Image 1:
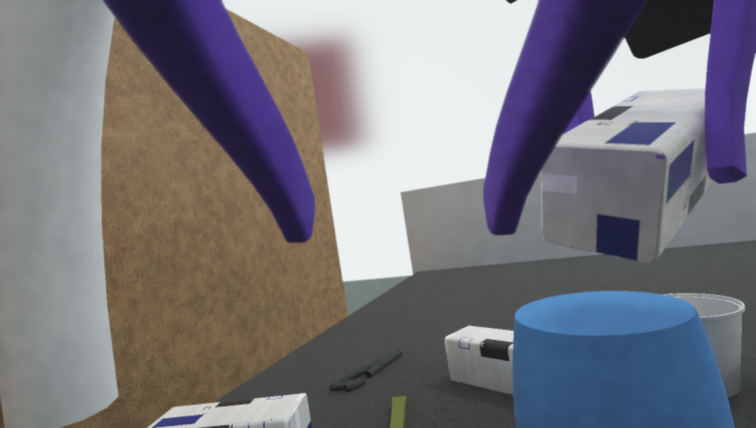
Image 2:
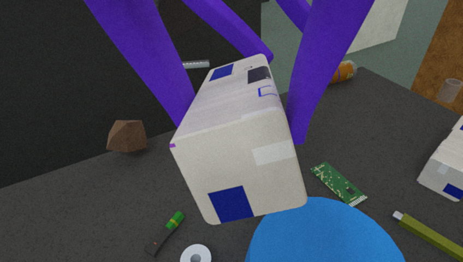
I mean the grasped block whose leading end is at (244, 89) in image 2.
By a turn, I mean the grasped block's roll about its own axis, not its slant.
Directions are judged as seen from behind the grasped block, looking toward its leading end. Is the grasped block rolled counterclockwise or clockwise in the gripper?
counterclockwise
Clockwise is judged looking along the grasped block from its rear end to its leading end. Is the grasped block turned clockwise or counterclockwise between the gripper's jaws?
counterclockwise
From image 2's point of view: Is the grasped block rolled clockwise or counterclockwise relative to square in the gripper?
counterclockwise
